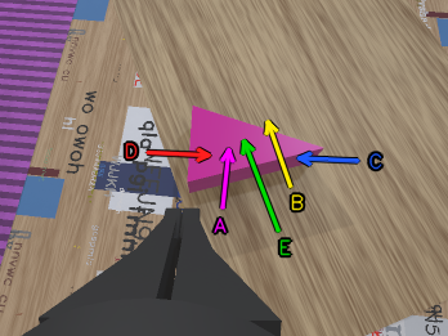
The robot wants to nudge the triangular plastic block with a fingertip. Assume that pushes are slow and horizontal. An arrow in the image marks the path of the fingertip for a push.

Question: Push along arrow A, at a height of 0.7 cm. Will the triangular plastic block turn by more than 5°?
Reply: Yes
